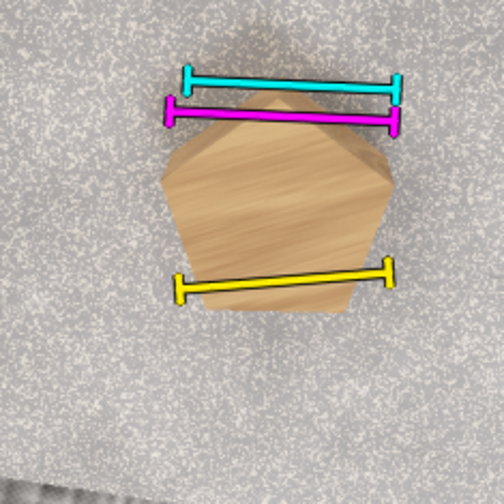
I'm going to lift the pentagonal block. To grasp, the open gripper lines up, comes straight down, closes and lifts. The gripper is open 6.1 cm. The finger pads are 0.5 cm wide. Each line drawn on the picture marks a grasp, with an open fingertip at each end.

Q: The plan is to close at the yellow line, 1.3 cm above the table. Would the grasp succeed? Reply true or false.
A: true
